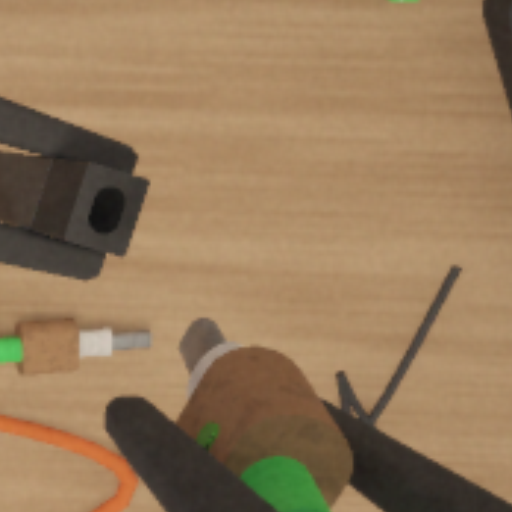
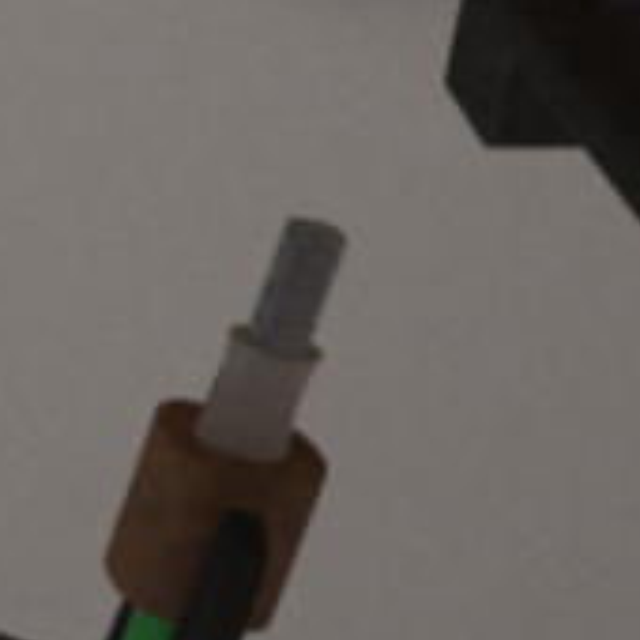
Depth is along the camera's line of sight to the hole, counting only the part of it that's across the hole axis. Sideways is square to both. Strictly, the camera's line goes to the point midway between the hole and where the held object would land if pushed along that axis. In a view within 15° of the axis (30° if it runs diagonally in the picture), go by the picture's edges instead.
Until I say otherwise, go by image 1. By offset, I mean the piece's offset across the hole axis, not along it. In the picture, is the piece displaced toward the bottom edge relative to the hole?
Yes

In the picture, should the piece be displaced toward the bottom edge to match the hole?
No

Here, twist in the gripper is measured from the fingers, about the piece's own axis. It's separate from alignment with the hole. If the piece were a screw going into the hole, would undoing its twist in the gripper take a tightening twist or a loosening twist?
It would take a loosening twist of 20 degrees.

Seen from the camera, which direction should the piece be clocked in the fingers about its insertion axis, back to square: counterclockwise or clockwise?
counterclockwise

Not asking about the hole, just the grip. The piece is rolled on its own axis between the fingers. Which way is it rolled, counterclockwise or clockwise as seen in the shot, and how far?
Clockwise, 20°

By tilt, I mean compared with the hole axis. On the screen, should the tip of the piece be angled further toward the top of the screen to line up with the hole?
No

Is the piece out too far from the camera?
Yes

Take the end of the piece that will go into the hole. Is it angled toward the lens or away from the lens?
Away from the lens
